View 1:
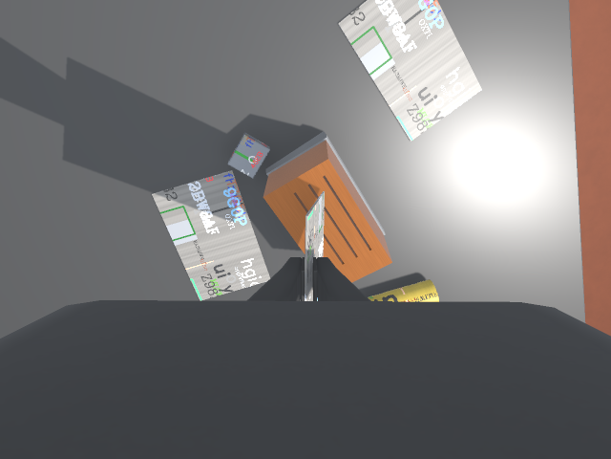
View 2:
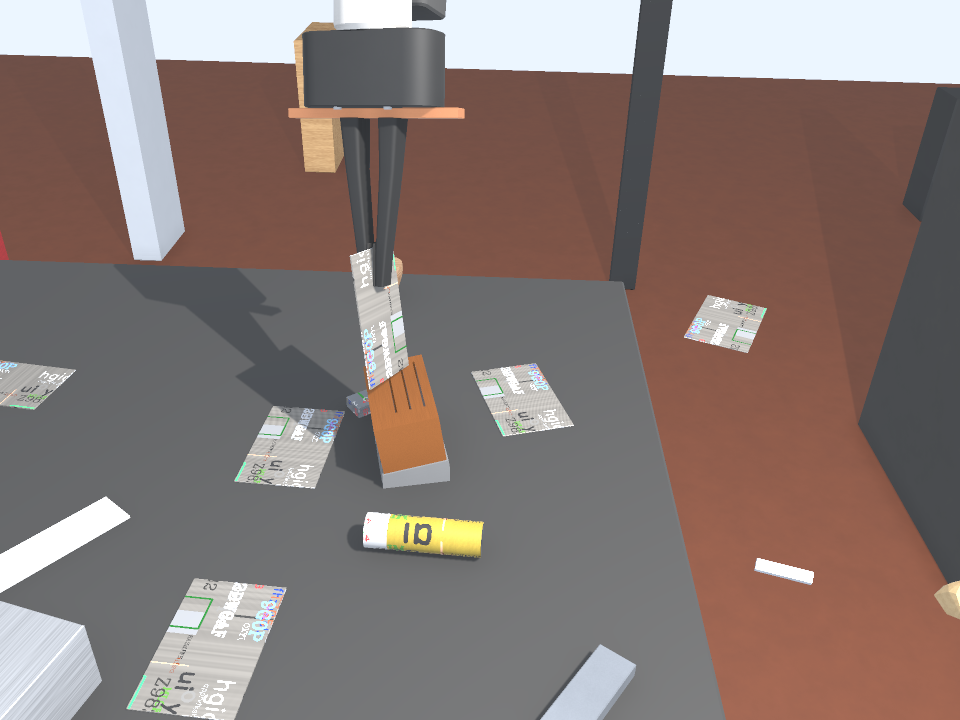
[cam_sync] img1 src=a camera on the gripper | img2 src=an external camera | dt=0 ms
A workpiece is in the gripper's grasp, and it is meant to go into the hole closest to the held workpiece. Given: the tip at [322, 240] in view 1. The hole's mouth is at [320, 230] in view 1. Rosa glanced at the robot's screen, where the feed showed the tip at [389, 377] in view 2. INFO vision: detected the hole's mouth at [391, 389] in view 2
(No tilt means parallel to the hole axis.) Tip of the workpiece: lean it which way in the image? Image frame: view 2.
Right

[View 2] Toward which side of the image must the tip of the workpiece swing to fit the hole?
Right

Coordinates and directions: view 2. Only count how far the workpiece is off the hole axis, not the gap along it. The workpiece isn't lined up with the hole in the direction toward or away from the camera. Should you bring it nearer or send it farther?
Farther

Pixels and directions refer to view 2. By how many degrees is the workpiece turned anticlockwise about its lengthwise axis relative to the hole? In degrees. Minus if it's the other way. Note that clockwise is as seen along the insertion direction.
-32

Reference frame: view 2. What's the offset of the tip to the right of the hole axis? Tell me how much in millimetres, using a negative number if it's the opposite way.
+1

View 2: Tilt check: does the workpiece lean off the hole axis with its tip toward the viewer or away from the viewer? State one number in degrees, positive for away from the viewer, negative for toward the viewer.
-18

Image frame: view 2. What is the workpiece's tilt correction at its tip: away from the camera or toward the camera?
The tip needs 18° away from the camera.
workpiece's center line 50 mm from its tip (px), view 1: [314, 264]
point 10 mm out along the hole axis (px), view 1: [320, 238]
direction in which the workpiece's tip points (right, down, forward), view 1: [0.11, -0.19, 0.98]
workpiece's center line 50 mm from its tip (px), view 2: [379, 303]
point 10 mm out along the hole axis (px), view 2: [388, 376]
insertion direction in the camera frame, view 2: [0.12, 0.83, 0.55]
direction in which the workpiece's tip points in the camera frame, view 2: [0.11, 0.96, 0.26]
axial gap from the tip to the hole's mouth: 10 mm
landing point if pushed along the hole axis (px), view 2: [392, 389]
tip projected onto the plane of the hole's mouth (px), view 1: [322, 231]
